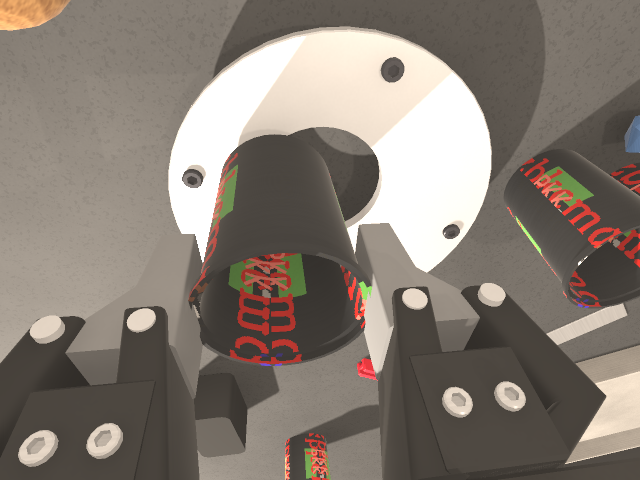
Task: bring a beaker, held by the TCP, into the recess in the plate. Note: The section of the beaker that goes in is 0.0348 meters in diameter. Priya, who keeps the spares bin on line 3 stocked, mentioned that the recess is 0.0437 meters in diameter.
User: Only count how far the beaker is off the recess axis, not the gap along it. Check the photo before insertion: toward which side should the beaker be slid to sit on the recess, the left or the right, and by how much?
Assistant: The right, 14.4 mm

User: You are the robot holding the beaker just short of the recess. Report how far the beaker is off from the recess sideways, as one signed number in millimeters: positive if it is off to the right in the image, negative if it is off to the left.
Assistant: -14.4 mm

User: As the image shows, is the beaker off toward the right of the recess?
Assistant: No

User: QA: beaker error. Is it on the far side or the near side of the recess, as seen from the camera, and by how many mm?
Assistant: Near side, 6.2 mm

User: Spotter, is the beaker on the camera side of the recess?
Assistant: Yes

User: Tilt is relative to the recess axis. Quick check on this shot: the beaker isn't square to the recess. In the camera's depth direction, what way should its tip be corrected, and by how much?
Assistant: Away from the camera, 1.7°

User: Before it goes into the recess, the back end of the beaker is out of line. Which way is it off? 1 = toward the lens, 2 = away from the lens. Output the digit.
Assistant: 2
